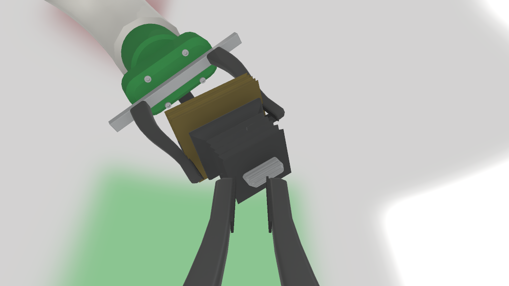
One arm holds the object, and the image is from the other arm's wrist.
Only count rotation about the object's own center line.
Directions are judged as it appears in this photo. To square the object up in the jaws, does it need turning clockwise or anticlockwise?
anticlockwise
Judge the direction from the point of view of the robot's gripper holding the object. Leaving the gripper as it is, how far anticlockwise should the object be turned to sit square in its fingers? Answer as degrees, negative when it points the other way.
-12
